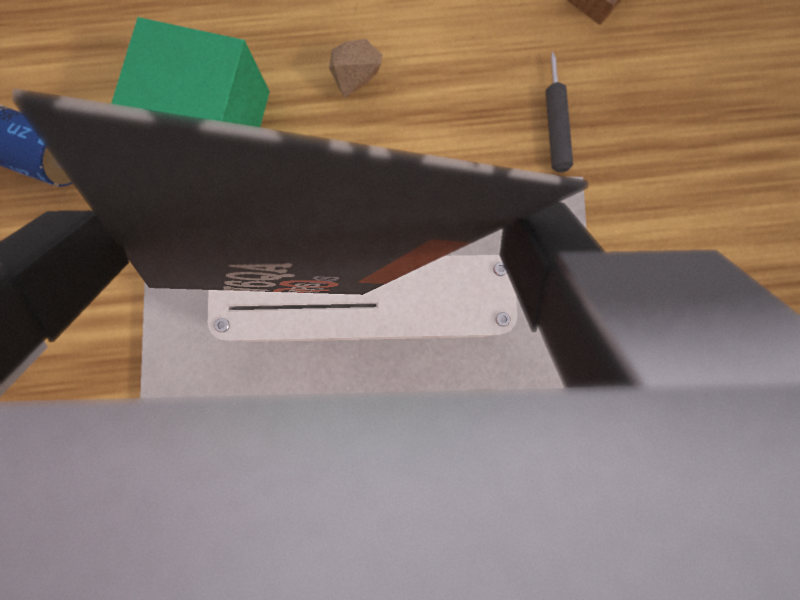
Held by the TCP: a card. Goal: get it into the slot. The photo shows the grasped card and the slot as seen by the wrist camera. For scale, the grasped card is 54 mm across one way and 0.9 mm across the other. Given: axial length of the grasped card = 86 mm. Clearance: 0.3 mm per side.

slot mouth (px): (302, 306)
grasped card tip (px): (264, 290)
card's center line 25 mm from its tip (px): (278, 272)
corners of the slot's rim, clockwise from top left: (230, 306), (374, 303), (374, 307), (230, 310)
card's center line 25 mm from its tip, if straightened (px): (231, 275)
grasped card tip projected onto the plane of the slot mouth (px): (301, 306)
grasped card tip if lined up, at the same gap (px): (265, 289)

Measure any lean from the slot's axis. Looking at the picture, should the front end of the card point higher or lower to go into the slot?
higher

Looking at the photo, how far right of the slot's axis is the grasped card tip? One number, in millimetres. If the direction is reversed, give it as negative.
0

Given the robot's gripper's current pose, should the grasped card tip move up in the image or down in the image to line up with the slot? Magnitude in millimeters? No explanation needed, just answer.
0 mm
